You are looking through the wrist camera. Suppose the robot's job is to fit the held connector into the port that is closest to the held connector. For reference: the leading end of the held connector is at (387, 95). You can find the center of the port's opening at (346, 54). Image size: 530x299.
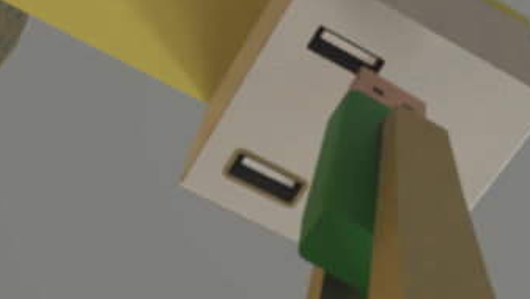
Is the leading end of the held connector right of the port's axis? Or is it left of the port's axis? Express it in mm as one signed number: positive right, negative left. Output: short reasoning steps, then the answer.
Tip at (387, 95), port at (346, 54)
Gap along the axis ≈ 5.0 mm
Pushed straight in, it lands at (387, 81)
Its miss has a component of 42.7 px right
Scale that way ≈ 6.2 px/mm
Offset = 42.7 / 6.2 = 6.9 mm
Answer: 6.9
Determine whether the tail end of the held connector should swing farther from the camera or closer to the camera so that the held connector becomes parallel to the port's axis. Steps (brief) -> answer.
Tip at (387, 95)
30 mm back along its center line: (373, 195)
If it were straight, that would be at (387, 203)
The difference has a component of 6.7 px closer to the camera
At about 6.54 px/mm, that's 6.7 / 6.54 = 1.0 mm
Its tail end leans asin(1.0 / 30) = 2° that way, so its tip points farther from the camera
Answer: Farther
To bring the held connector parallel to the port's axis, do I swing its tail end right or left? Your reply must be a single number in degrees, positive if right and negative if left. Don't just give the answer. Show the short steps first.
Tip at (387, 95)
30 mm back along its center line: (373, 195)
If it were straight, that would be at (387, 203)
The difference has a component of 14.8 px left
At about 7.82 px/mm, that's 14.8 / 7.82 = 1.9 mm
Its tail end leans asin(1.9 / 30) = 4° that way, so its tip points right
Answer: 4
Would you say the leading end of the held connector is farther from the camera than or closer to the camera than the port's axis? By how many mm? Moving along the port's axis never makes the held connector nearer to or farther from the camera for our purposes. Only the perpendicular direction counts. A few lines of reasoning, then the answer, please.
Tip at (387, 95), port at (346, 54)
Gap along the axis ≈ 5.0 mm
Pushed straight in, it lands at (387, 81)
Its miss has a component of 24.5 px farther from the camera
Scale that way ≈ 5.58 px/mm
Offset = 24.5 / 5.58 = 4.4 mm
Answer: 4.4 mm farther
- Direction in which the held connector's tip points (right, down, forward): [0.05, -0.41, 0.91]
